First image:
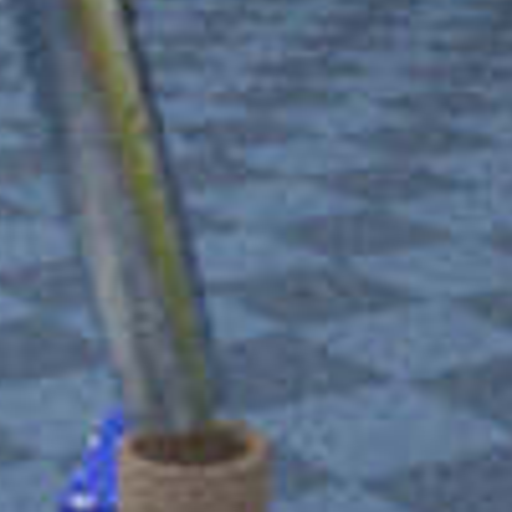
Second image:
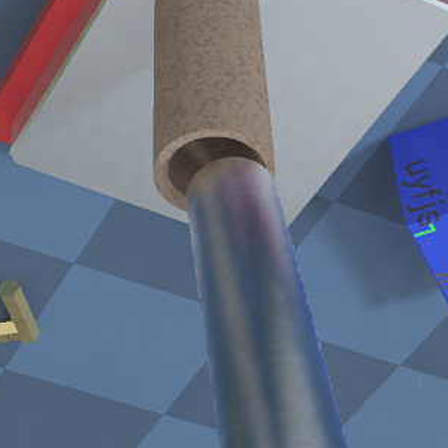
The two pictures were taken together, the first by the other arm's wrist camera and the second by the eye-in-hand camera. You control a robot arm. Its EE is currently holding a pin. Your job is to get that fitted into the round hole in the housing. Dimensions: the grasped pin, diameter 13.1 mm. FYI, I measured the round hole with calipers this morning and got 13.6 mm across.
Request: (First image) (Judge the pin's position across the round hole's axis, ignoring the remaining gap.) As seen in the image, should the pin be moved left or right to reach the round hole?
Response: Right
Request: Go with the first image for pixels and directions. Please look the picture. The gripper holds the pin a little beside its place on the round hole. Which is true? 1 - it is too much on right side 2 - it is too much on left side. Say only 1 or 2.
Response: 2
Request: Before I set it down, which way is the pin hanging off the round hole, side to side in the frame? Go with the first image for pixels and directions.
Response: Left
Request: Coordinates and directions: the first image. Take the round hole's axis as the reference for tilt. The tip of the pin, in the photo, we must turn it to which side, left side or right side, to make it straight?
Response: left
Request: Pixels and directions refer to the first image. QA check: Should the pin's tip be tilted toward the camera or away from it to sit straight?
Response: The tip should be tilted 13° toward the camera.
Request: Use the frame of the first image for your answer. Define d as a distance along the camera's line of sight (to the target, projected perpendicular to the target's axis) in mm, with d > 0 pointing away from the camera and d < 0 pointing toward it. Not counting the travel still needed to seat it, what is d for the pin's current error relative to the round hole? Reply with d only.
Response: 1.4
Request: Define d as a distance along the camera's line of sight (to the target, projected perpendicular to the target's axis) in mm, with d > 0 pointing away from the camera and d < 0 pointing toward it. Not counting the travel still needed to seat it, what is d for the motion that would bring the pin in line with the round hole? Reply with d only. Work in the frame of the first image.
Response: -1.4
